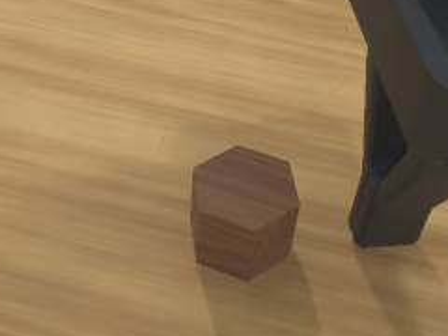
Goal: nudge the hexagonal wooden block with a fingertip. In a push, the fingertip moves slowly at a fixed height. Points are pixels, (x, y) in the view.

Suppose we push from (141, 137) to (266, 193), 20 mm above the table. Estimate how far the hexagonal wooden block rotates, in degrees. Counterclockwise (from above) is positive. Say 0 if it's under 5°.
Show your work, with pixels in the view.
In the view, it goes mostly right.
The center of mass is at (242, 213). Projected to the push's height, it's at (243, 201).
The push's line passes above the center of mass.
Pushing right, above the center of mass, turns it clockwise.
Answer: -40
